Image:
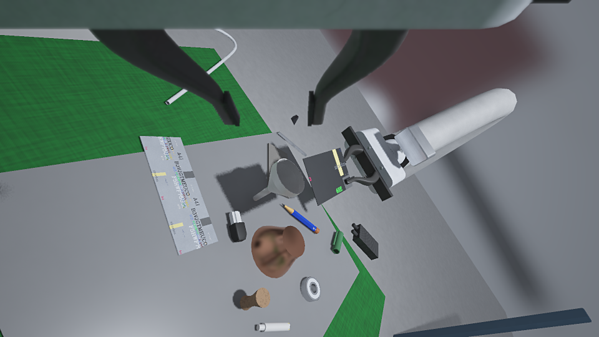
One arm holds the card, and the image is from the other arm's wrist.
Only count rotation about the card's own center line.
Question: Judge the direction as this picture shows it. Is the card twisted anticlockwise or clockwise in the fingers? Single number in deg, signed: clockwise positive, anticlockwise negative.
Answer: +15

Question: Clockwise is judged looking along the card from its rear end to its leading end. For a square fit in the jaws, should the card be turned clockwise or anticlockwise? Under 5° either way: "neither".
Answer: Clockwise

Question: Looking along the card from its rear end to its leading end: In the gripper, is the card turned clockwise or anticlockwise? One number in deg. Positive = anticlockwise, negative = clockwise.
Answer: +15
